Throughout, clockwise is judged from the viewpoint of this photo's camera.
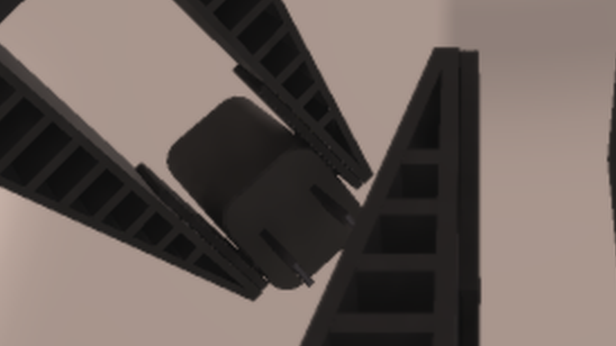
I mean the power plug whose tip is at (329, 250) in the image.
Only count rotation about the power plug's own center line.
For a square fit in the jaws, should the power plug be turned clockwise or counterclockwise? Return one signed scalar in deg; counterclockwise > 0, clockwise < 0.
5.7
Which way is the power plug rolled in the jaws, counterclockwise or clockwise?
clockwise
